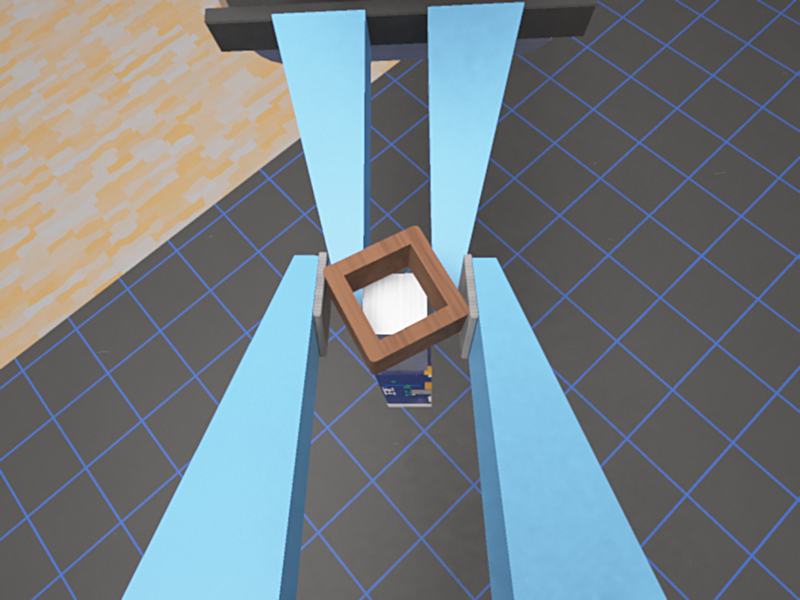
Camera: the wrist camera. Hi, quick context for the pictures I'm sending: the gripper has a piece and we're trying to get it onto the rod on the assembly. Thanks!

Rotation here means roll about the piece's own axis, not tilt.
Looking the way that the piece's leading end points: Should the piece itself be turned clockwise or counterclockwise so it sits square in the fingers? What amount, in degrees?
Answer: 29° clockwise
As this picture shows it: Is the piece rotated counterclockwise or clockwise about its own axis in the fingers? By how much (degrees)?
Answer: 29° counterclockwise
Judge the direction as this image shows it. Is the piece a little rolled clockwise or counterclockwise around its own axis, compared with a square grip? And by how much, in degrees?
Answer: 29° counterclockwise
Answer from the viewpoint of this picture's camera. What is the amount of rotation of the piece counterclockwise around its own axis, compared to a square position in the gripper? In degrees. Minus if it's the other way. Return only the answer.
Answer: 29
